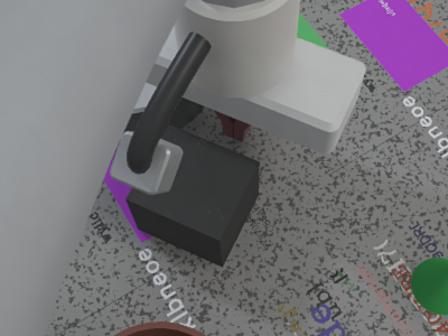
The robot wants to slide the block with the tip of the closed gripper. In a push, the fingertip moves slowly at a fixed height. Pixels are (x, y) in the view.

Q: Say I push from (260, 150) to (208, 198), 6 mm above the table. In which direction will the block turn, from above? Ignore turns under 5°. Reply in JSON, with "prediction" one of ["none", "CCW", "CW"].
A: {"prediction": "none"}
